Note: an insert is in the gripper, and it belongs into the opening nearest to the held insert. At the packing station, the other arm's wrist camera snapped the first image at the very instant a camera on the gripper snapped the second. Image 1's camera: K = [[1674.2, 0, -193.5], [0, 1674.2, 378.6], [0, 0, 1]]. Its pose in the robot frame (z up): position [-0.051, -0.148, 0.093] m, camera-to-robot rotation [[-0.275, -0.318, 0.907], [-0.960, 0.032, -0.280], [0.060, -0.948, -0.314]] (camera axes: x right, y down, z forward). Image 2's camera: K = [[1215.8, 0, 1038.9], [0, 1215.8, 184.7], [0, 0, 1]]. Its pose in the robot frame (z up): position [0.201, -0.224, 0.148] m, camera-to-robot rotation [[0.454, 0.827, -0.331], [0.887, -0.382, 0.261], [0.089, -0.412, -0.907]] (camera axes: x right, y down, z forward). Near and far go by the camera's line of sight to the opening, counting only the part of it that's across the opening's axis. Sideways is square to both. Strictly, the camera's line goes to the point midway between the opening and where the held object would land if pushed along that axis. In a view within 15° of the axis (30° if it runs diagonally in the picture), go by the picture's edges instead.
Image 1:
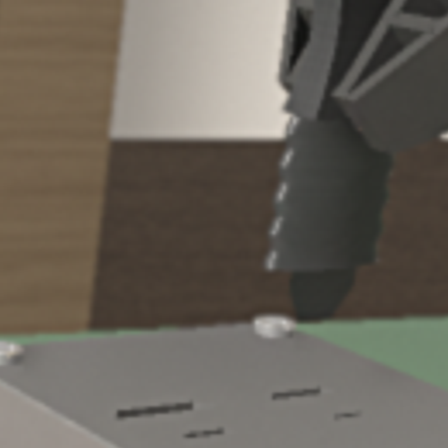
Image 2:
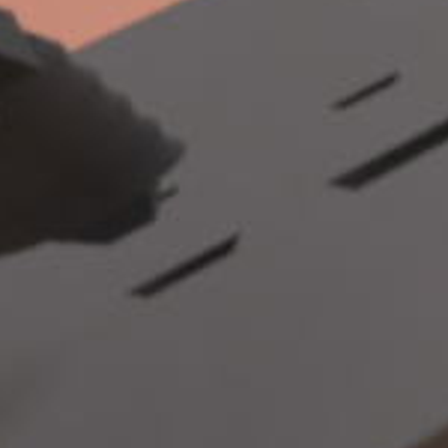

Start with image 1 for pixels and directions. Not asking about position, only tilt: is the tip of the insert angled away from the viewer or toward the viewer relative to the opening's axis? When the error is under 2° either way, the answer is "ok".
ok

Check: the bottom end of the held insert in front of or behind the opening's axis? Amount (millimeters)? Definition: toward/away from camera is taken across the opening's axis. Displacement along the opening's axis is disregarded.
in front, 0.1 mm

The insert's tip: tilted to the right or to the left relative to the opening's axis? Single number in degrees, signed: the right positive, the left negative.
-0.1
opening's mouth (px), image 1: (301, 393)
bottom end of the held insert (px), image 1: (312, 320)
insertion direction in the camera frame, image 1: [-0.06, 0.95, 0.31]
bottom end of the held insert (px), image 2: (130, 230)
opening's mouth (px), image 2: (187, 268)
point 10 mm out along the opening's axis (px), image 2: (128, 231)
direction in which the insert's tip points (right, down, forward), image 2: [-0.09, 0.41, 0.91]
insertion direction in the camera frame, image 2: [-0.09, 0.41, 0.91]
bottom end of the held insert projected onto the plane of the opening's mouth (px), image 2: (188, 268)
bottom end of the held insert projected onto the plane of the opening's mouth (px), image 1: (300, 393)
